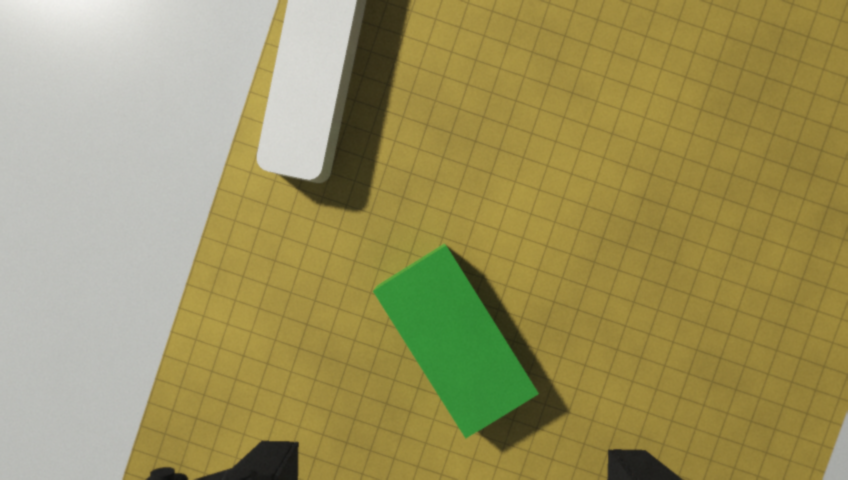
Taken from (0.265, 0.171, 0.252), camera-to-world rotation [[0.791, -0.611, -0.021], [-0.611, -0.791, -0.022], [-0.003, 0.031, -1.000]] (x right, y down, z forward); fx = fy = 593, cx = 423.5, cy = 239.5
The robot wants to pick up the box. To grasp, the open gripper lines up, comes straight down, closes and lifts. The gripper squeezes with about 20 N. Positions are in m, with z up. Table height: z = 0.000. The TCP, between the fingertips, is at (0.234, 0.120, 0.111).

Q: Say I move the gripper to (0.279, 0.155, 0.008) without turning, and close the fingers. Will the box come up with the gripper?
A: No

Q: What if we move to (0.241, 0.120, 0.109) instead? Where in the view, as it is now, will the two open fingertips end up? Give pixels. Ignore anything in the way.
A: (322, 446) and (626, 453)

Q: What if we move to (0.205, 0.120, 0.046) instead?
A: (273, 440) and (484, 445)
